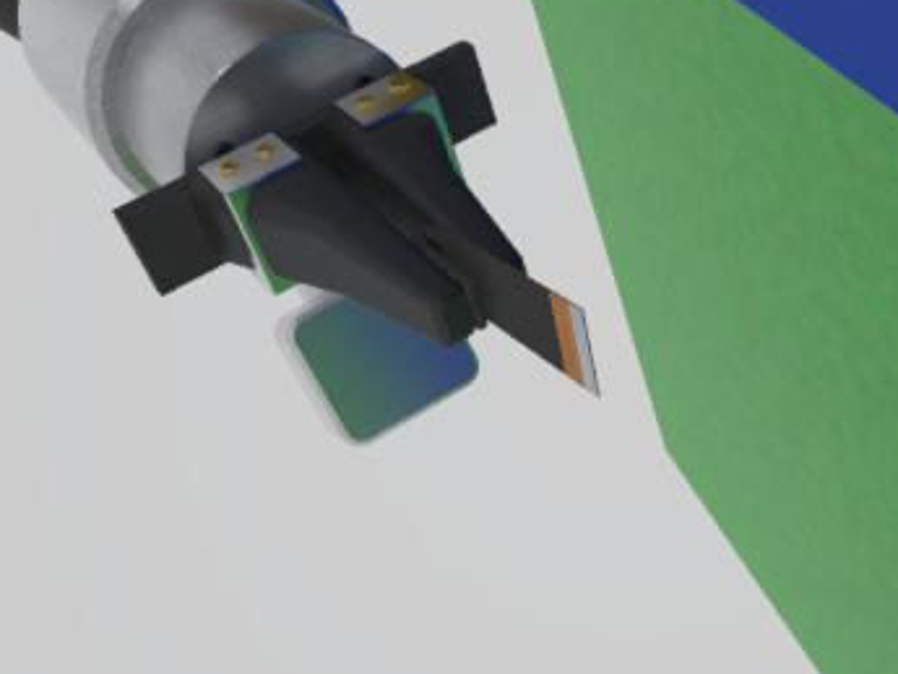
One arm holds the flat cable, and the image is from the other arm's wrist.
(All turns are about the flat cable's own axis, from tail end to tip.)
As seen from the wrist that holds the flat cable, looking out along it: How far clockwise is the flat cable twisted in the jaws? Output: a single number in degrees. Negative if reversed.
-8.3

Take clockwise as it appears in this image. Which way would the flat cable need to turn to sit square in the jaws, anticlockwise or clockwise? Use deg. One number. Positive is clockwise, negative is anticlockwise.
-8.3
